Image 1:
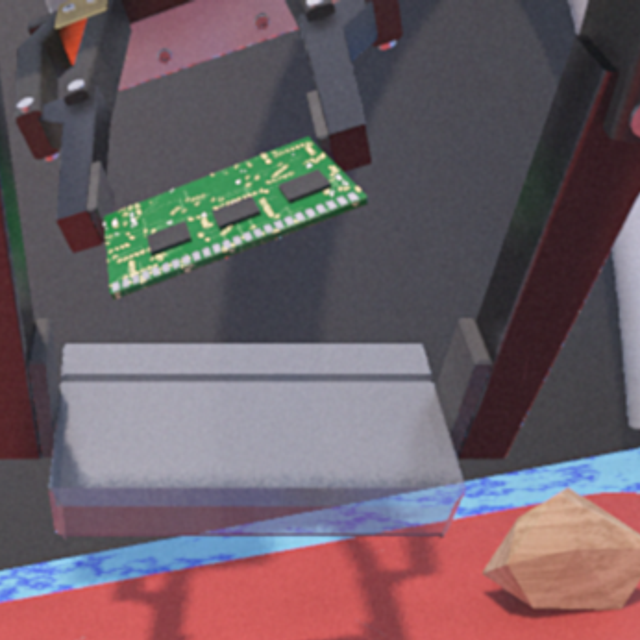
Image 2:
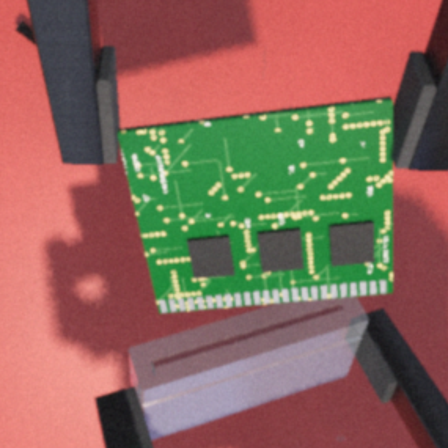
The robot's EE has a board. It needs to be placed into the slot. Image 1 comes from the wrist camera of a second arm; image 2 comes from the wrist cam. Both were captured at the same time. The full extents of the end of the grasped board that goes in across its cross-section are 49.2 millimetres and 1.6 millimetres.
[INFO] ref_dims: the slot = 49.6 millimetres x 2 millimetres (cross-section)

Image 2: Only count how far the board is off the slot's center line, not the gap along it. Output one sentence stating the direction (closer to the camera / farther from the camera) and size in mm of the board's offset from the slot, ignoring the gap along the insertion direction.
The board is 5.2 mm closer to the camera.

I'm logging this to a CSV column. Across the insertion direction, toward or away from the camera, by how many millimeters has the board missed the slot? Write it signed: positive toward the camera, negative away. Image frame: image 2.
5.2

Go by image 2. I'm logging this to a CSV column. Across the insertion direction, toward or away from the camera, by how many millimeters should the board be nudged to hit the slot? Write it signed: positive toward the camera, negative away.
-5.2

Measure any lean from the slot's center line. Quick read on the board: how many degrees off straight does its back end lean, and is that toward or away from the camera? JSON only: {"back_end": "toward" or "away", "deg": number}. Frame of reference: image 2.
{"back_end": "away", "deg": 12}

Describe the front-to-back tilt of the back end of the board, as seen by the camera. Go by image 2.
Leaning away from the camera

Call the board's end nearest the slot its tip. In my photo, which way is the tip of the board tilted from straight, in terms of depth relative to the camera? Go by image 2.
Toward the camera

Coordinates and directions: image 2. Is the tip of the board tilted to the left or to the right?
The tip is tilted to the right.

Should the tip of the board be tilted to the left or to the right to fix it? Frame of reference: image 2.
The tip should be tilted to the left.

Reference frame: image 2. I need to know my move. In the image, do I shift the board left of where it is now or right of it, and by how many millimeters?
Left of it, 3.8 mm

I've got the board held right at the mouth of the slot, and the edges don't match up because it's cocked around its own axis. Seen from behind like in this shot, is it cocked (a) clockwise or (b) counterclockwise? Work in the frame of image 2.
a

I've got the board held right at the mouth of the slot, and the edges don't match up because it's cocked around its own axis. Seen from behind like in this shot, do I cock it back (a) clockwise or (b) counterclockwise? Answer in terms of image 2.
b
